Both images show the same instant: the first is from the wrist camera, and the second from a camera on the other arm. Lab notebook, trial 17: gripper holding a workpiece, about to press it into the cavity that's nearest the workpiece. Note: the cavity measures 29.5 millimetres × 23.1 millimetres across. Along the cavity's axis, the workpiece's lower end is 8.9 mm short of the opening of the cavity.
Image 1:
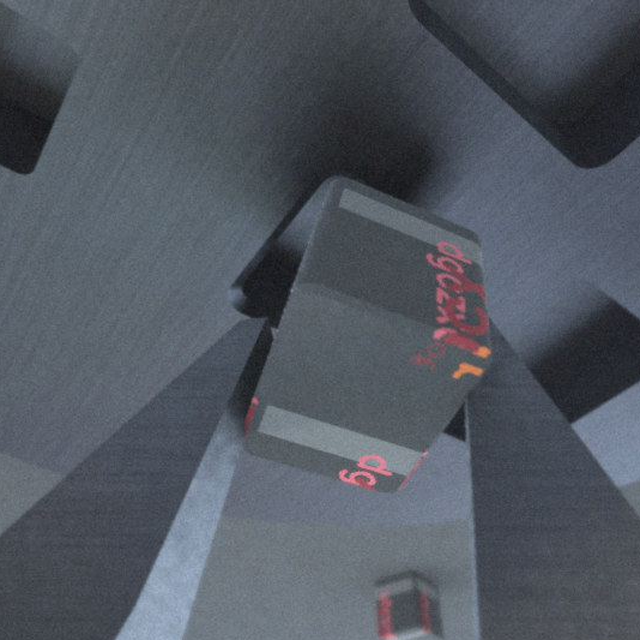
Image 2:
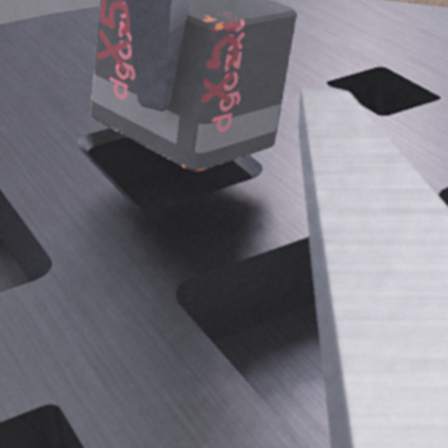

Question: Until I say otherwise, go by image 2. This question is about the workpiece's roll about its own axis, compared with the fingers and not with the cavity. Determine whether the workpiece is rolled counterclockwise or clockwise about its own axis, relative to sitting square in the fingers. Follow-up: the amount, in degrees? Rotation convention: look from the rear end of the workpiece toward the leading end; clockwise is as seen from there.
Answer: clockwise, 26°
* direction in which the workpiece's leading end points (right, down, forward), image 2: [-0.11, 0.91, 0.40]
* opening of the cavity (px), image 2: (166, 155)
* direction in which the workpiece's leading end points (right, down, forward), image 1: [0.03, -0.65, 0.76]

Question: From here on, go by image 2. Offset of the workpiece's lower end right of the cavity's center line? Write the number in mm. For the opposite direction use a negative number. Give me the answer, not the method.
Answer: 3.0

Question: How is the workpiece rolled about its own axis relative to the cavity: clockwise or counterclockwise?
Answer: counterclockwise
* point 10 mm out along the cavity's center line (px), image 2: (163, 109)
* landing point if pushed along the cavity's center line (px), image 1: (371, 247)
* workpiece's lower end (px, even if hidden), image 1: (374, 283)
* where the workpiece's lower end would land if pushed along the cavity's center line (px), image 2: (183, 173)

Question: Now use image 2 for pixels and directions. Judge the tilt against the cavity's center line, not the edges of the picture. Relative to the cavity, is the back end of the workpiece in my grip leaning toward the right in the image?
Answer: Yes

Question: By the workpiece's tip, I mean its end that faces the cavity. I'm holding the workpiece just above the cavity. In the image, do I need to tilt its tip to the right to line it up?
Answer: Yes

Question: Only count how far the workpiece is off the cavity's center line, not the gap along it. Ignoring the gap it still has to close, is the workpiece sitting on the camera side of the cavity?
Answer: Yes

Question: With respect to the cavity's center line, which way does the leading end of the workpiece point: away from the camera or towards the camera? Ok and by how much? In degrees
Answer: towards, 5°

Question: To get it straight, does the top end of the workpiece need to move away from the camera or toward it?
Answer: Toward
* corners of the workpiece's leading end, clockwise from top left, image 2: (89, 116), (170, 97), (274, 146), (194, 172)
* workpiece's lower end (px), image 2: (181, 131)
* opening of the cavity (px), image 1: (340, 276)
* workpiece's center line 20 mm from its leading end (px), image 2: (194, 27)
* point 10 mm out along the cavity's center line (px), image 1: (341, 318)
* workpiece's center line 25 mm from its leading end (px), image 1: (355, 403)

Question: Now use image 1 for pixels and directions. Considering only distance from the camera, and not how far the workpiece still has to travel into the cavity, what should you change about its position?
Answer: Move it farther from the camera

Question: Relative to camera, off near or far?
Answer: Near
